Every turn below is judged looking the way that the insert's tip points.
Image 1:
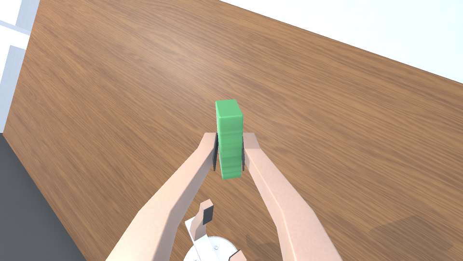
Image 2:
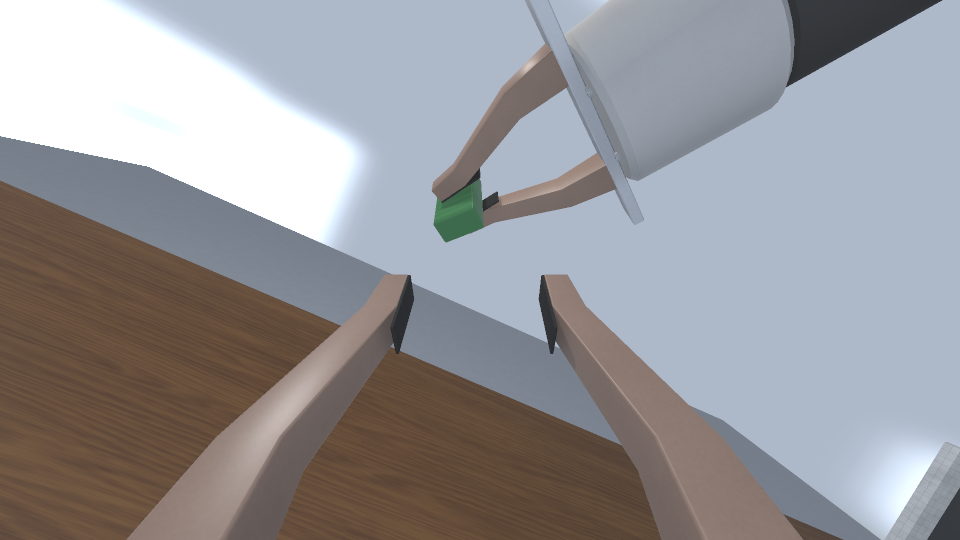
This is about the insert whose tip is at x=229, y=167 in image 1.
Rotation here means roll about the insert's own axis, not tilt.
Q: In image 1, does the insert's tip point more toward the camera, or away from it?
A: Away
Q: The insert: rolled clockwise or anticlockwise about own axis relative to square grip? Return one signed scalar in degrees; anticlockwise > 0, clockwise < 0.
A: 10
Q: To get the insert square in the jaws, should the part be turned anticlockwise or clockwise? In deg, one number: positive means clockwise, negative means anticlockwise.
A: 10
